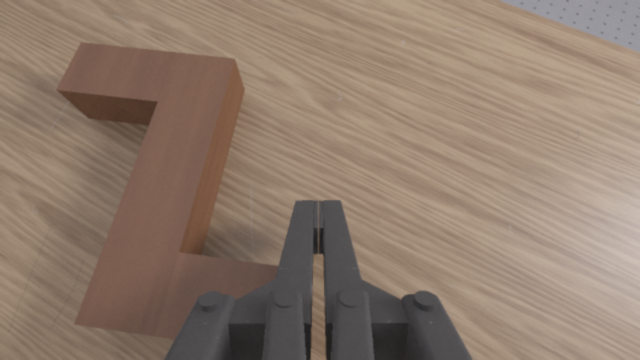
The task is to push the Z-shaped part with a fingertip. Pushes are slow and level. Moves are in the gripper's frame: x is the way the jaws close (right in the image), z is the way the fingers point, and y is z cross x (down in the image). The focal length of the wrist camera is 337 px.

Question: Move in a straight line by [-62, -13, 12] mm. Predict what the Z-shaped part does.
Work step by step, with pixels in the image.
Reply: The push goes from [318, 212] to [155, 168].
In the image, it goes mostly left.
The center of mass is at [178, 180]. Projected to the push's height, it's at [172, 174].
The push's line passes through the center of mass.
Pushing left, through the center of mass, slides it with almost no turn.
Answer: It slides along with almost no turn.
